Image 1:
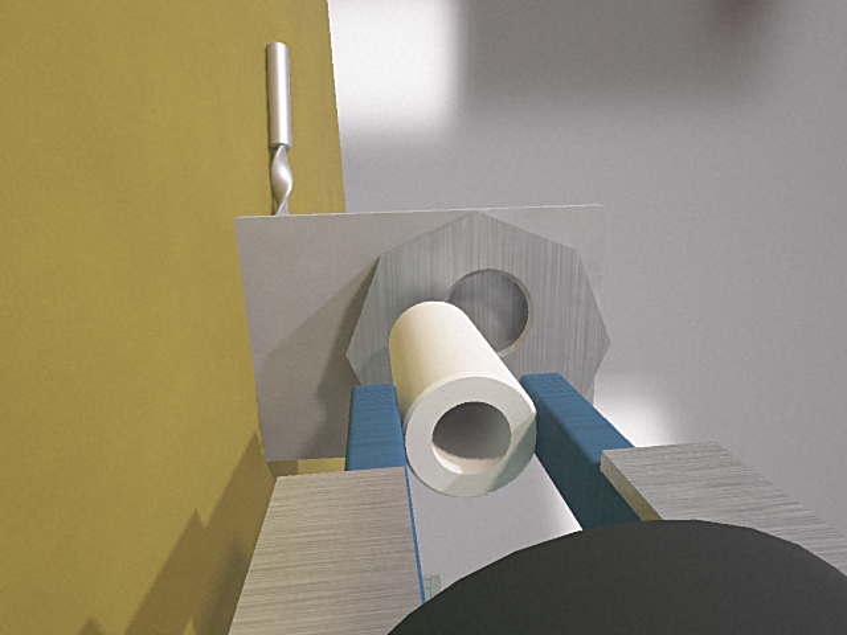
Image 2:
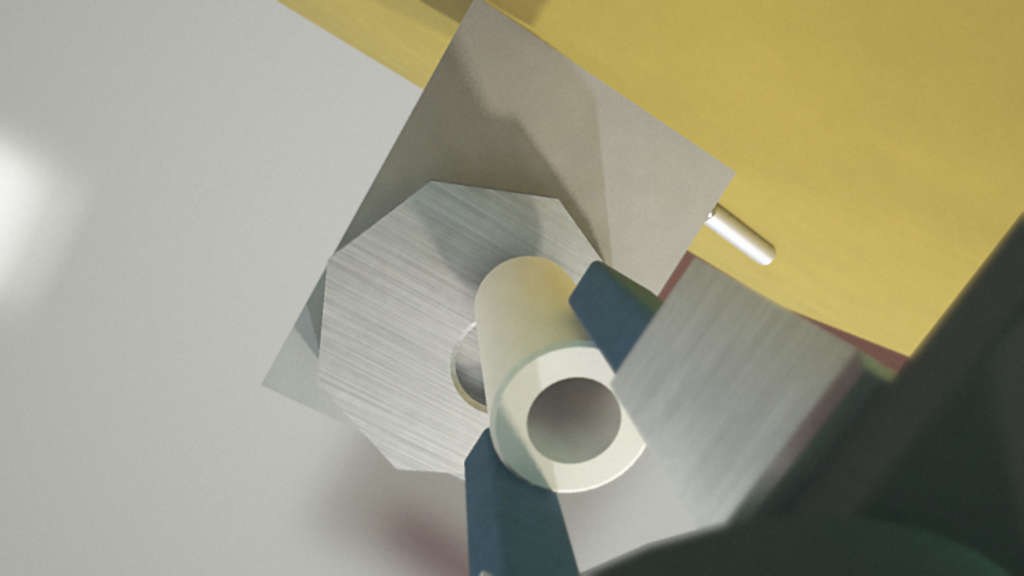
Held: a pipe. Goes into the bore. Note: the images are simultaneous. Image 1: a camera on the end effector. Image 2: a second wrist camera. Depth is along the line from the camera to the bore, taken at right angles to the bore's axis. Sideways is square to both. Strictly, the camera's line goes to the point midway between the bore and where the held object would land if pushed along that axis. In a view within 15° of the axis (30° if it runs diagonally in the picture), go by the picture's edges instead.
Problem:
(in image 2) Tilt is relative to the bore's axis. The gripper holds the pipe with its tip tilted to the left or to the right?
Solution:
The tip is tilted to the right.

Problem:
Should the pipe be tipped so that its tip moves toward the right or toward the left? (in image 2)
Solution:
Its tip should move toward the left.

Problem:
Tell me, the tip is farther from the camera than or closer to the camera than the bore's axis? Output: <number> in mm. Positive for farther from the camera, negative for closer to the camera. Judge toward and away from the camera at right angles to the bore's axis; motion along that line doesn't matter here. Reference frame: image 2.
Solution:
-20.7

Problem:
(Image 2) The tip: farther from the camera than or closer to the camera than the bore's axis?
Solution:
Closer

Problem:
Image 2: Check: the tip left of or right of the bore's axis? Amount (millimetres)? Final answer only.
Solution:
15.3 mm right

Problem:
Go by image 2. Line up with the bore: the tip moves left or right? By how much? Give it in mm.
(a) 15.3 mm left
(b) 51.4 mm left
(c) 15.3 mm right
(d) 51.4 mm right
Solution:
a

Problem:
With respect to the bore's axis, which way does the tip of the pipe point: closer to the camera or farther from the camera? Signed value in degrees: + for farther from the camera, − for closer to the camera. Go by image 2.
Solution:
-2

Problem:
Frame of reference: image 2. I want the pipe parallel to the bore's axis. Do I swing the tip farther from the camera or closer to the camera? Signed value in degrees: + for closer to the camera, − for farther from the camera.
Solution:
-2
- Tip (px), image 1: (432, 344)
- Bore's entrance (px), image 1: (487, 315)
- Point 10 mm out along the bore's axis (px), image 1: (491, 321)
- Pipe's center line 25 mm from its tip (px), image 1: (441, 365)
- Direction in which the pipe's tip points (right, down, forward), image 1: [-0.10, -0.27, 0.96]
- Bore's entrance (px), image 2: (505, 364)
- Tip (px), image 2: (527, 307)
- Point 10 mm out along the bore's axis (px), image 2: (508, 374)
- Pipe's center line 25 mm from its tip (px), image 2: (537, 332)
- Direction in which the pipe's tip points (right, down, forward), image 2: [-0.10, -0.27, 0.96]
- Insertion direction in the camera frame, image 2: [-0.13, -0.22, 0.97]
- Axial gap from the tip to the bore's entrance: 12.9 mm
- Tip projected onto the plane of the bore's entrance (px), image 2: (521, 298)
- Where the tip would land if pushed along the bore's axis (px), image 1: (430, 335)
